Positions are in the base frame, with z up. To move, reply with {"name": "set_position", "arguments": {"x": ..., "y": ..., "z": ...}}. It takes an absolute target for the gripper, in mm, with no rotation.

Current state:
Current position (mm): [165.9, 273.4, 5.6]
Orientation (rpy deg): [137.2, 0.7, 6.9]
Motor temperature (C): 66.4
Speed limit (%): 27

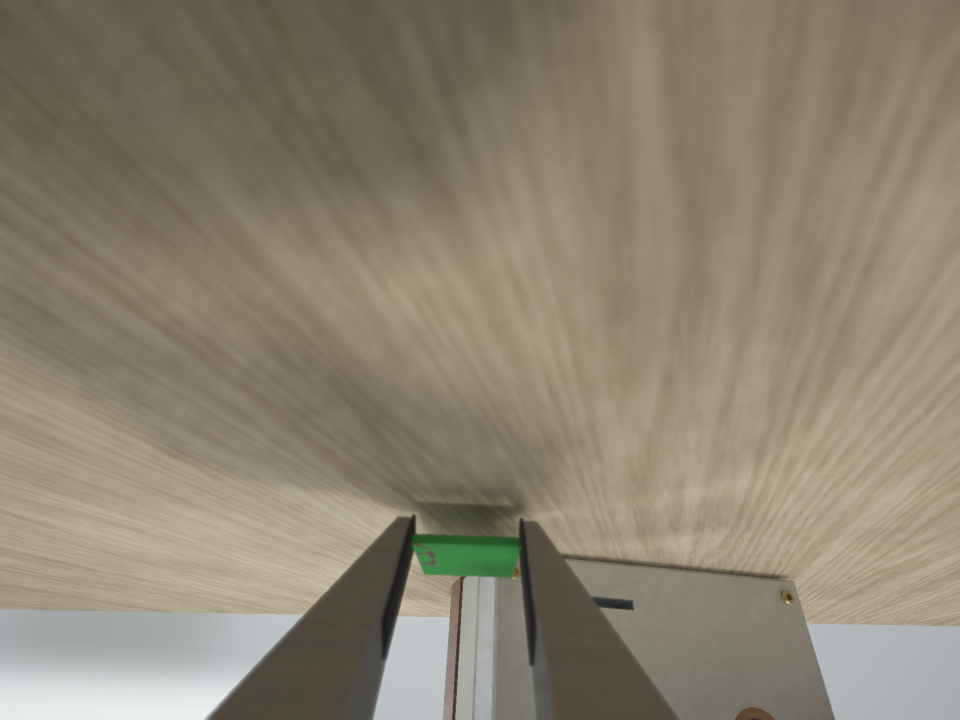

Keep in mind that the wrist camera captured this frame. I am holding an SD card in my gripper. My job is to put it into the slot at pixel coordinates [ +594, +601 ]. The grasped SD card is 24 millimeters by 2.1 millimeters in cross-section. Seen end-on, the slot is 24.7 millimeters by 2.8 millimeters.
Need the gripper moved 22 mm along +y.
{"name": "set_position", "arguments": {"x": 165.9, "y": 295.4, "z": 5.6}}

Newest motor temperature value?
66.4 C
